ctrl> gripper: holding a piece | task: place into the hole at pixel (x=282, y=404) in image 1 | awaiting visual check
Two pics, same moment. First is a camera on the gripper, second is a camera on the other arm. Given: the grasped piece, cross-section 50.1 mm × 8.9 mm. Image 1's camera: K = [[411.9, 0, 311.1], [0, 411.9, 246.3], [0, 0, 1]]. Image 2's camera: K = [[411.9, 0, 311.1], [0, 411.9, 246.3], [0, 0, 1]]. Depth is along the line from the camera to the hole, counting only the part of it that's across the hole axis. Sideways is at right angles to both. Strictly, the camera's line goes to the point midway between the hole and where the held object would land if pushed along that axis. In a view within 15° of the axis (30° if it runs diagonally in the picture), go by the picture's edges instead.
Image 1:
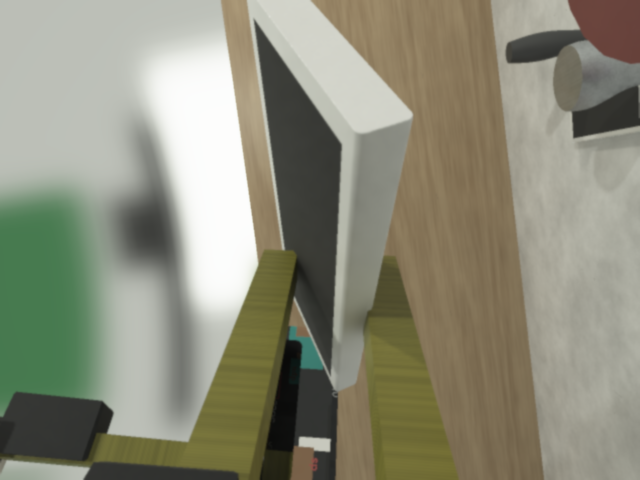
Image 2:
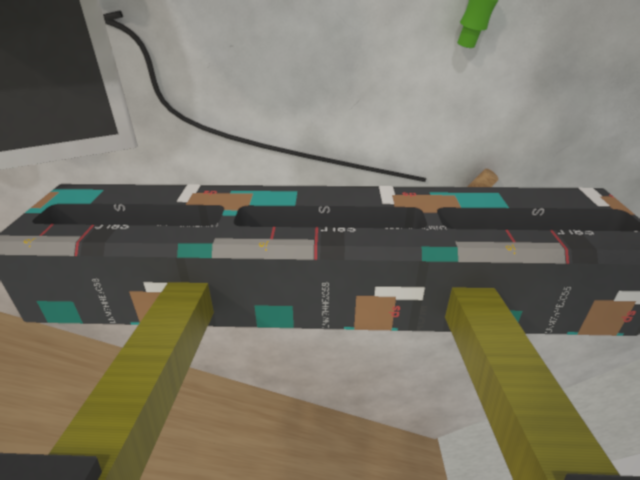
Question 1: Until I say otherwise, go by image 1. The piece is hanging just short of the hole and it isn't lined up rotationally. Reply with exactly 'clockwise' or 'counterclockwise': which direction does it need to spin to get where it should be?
clockwise
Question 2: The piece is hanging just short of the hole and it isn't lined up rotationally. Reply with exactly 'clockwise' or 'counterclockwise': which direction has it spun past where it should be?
counterclockwise
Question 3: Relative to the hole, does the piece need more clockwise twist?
Yes.
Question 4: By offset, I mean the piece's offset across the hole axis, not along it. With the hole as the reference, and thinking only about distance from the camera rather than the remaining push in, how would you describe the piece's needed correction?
Closer to the camera
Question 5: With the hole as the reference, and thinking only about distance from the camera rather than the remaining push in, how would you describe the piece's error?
Further from the camera than the target
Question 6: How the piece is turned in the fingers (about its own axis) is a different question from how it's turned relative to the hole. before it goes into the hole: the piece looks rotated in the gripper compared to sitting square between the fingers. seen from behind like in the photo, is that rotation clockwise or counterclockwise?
counterclockwise
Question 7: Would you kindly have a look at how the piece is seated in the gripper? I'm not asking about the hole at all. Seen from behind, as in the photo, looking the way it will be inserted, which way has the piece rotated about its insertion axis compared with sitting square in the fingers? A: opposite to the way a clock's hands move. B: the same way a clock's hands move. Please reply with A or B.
A
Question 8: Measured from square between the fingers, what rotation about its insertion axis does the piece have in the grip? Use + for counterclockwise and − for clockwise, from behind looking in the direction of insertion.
27°
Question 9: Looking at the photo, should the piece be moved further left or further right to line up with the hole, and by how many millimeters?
Further left, 17 mm
